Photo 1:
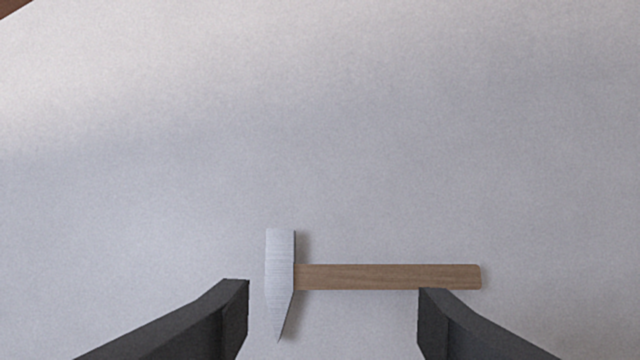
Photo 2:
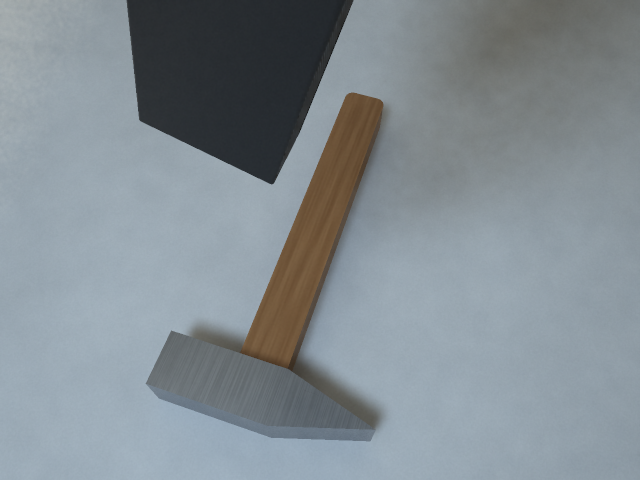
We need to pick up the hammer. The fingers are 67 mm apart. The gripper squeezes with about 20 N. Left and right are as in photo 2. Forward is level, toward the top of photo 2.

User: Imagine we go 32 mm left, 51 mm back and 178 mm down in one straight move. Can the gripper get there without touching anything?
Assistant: No
